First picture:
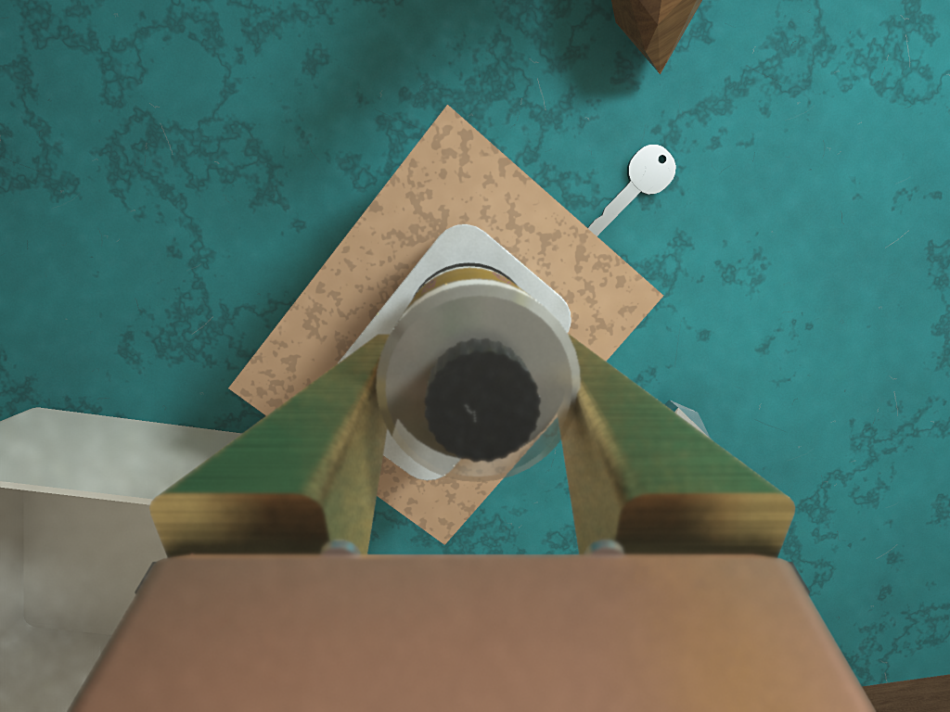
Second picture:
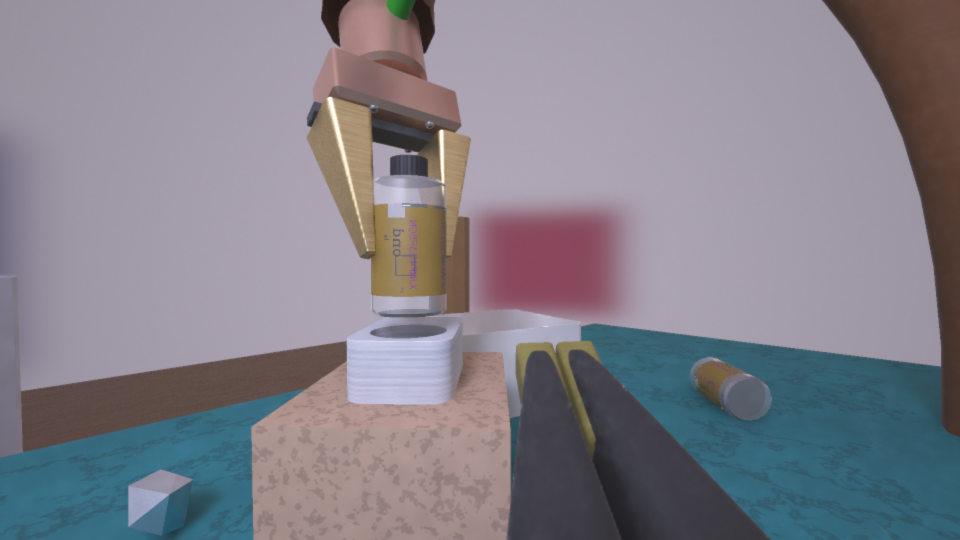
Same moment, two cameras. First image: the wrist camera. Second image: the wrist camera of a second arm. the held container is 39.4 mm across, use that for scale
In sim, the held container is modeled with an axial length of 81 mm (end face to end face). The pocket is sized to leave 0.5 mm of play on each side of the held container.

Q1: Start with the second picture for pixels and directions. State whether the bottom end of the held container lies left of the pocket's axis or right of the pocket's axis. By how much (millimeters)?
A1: Right, 0.3 mm
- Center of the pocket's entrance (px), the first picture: (469, 325)
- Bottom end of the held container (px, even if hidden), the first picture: (469, 330)
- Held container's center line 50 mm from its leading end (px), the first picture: (475, 366)
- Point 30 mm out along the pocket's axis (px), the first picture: (472, 342)
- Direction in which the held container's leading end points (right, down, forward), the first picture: [-0.04, -0.20, 0.98]
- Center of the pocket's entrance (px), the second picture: (409, 330)
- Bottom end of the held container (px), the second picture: (409, 312)
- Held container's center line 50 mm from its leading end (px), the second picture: (409, 218)
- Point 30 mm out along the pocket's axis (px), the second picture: (408, 274)
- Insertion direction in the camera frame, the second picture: [0.00, 1.00, 0.03]
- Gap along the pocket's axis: 9.5 mm
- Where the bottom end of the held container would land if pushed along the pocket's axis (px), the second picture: (409, 330)
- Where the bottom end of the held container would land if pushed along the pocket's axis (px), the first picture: (468, 326)
